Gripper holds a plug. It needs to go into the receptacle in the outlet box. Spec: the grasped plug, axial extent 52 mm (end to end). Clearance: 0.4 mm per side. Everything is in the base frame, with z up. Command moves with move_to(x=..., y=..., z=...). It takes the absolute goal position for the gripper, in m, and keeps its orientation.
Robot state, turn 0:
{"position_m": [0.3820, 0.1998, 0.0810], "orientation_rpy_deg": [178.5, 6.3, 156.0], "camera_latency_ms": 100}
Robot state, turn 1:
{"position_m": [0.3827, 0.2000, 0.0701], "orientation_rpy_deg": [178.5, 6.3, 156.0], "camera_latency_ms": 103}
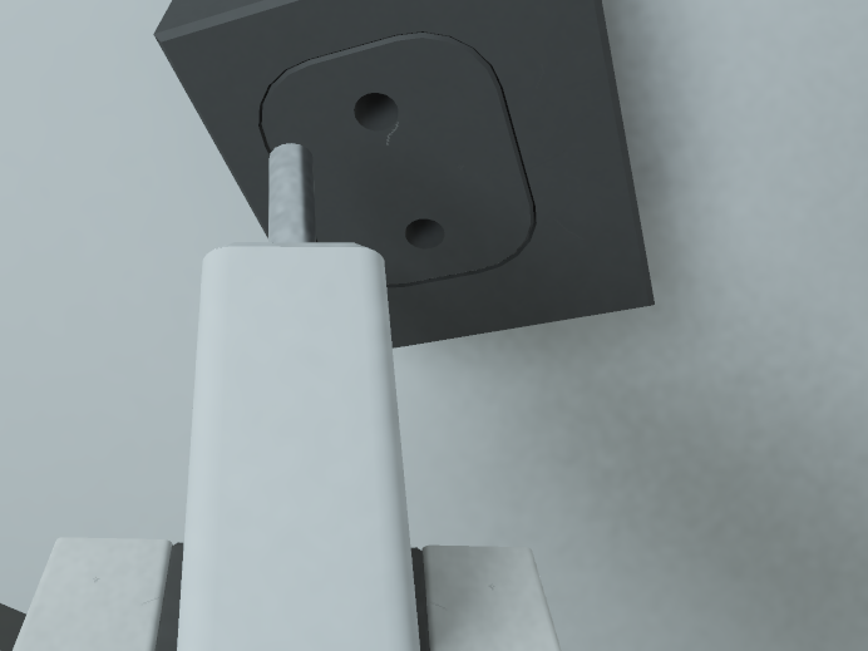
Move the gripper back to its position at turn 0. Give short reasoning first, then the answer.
Now at [0.3827, 0.2000, 0.0701]
Move by [-0.0007, -0.0002, 0.0109]
x: 0.3827 - 0.0007 = 0.3820
y: 0.2000 - 0.0002 = 0.1998
z: 0.0701 + 0.0109 = 0.0810
Answer: move_to(x=0.3820, y=0.1998, z=0.0810)
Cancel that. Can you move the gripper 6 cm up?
move_to(x=0.3827, y=0.2000, z=0.1301)
